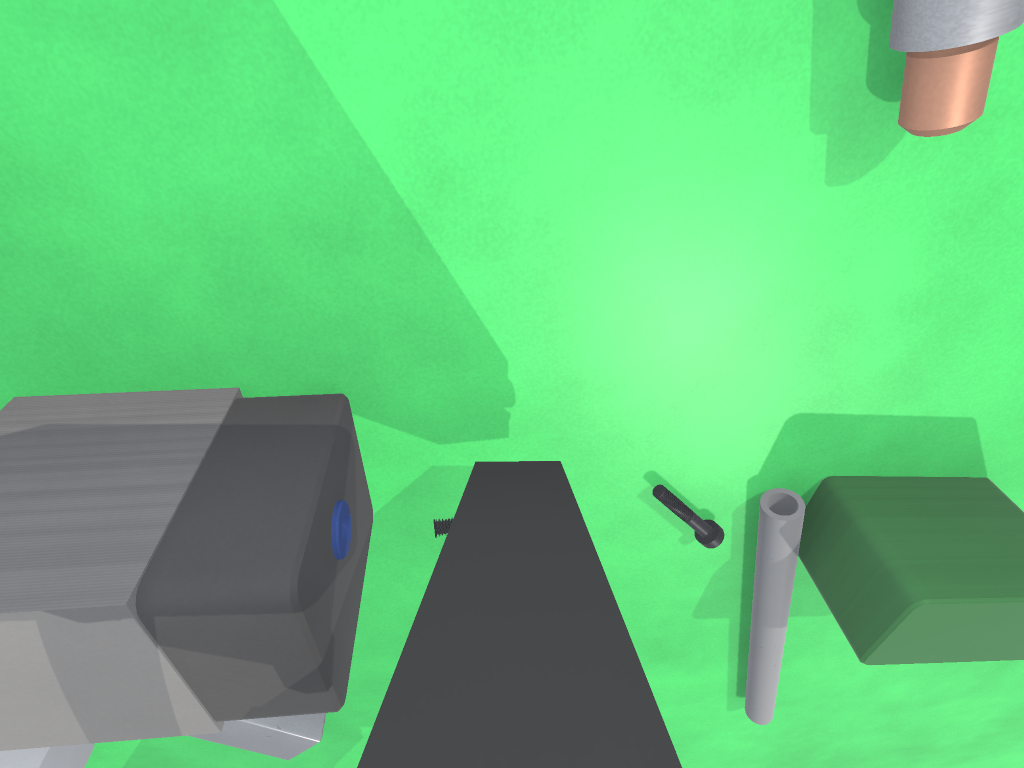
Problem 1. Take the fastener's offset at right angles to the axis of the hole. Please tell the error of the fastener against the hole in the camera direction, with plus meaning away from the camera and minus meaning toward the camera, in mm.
+2.3 mm
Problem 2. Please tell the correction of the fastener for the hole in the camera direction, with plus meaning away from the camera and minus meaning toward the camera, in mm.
-2.3 mm
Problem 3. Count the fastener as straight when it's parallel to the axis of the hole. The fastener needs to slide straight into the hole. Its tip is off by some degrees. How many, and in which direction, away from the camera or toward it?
5 degrees, toward the camera.
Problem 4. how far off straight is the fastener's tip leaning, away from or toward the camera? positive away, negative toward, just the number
-5°
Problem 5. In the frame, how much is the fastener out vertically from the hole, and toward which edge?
0.9 mm, toward the bottom edge
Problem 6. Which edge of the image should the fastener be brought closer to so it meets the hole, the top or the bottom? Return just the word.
top
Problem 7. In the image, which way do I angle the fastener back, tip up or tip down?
Tip up
